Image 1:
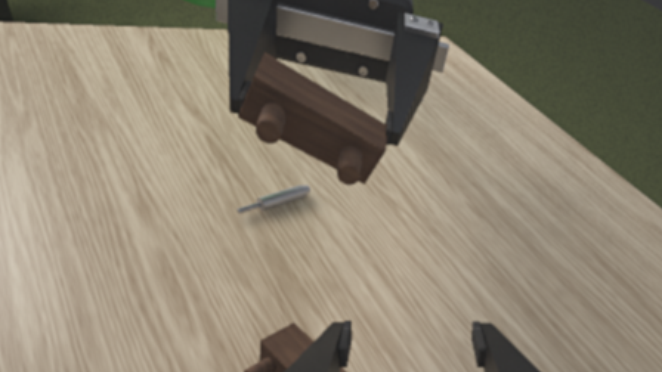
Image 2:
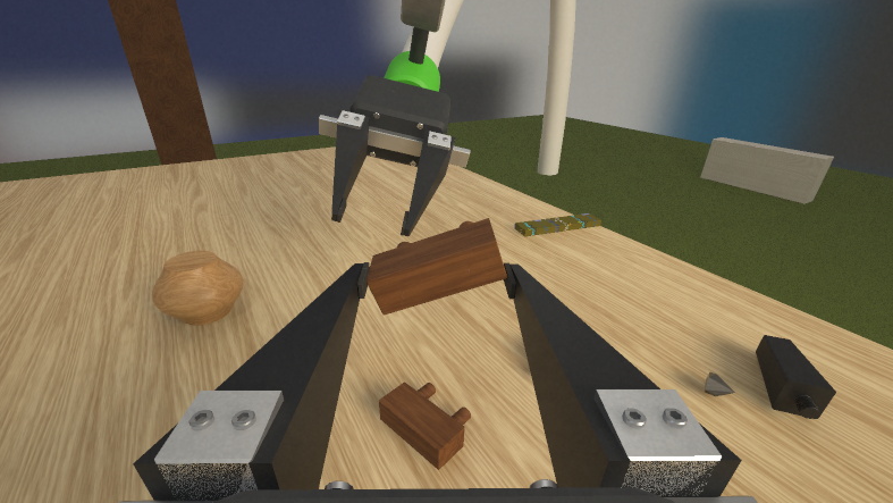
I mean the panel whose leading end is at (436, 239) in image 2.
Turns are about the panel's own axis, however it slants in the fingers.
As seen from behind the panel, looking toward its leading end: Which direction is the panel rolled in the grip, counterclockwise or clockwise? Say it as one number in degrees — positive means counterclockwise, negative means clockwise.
+20
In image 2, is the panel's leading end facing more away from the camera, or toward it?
Away
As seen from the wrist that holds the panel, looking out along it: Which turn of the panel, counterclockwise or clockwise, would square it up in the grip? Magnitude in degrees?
Clockwise, 20°
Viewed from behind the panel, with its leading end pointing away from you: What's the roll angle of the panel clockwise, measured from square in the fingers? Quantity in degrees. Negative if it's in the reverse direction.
-20
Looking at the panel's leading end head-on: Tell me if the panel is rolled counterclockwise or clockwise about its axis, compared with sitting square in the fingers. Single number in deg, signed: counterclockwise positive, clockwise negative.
-20
